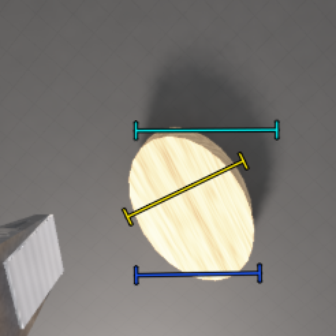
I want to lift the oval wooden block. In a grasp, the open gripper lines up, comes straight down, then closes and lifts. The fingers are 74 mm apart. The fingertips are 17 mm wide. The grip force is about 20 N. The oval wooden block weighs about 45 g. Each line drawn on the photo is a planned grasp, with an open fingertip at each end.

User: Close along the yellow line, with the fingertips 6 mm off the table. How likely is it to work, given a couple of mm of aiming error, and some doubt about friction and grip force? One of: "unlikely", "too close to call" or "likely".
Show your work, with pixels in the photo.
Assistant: Open fingertips: (127, 216) and (243, 160)
Way in: clear.
The fingers overlap it by 12 mm from their tips.
Width at the pads: 58 mm
Once gripped, the pads press on it about 5° from head-on.
Weight: about 45 g
Center of mass: (195, 206), 11 mm horizontally from the middle of where it's gripped
The pads can hold that.
Answer: likely
